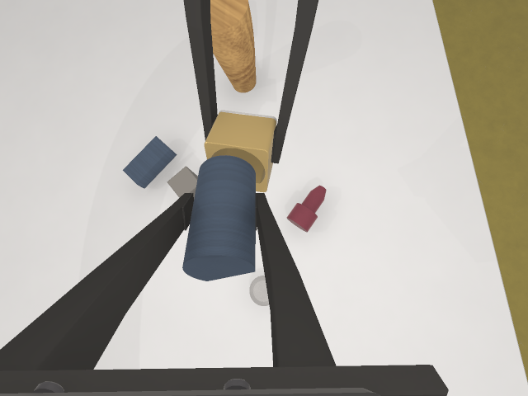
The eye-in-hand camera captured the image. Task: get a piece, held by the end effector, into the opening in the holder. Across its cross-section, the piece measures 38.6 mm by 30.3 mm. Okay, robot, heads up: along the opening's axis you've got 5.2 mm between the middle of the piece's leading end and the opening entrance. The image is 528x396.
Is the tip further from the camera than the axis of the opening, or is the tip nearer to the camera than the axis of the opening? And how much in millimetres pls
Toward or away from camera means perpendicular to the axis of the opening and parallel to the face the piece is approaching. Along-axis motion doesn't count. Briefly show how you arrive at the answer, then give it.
Tip at [227, 175], opening at [237, 169]
Gap along the axis ≈ 5.2 mm
Pushed straight in, it lands at [229, 170]
Its miss has a component of 3.1 px further from the camera
Scale that way ≈ 0.95 px/mm
Offset = 3.1 / 0.95 = 3.3 mm
Final answer: 3.3 mm further
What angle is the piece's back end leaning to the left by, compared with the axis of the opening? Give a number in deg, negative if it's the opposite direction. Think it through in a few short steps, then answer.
Tip at [227, 175]
50 mm back along its center line: [221, 241]
If it were straight, that would be at [204, 238]
The difference has a component of 16.9 px to the right
At about 1.76 px/mm, that's 16.9 / 1.76 = 9.6 mm
Its back end leans asin(9.6 / 50) = 11° that way, so its tip points to the left
Final answer: -11
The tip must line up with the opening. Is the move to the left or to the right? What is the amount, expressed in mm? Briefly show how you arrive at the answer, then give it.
Tip at [227, 175], opening at [237, 169]
Gap along the axis ≈ 5.2 mm
Pushed straight in, it lands at [229, 170]
Its miss has a component of 7.3 px to the left
Scale that way ≈ 1.46 px/mm
Offset = 7.3 / 1.46 = 5.0 mm
Final answer: 5.0 mm right
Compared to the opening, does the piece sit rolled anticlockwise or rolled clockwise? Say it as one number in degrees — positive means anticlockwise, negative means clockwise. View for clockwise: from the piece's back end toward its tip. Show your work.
Across its tip, its midline runs from [204, 183] to [252, 166]
Matched to the opening, that would run from [199, 175] to [255, 175]
So it's rolled about 27° anticlockwise
Final answer: 27
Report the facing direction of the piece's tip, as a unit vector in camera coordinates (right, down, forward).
[-0.01, -0.81, 0.59]
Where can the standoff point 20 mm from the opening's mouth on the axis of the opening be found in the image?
[230, 191]
